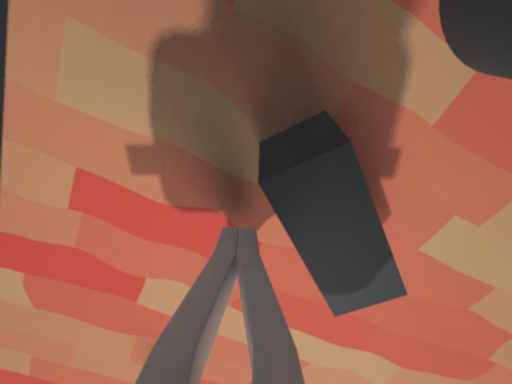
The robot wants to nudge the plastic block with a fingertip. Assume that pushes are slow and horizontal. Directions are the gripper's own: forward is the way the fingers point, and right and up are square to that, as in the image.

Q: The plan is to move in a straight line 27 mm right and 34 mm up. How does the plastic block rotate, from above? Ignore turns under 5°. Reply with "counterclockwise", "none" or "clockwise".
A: clockwise
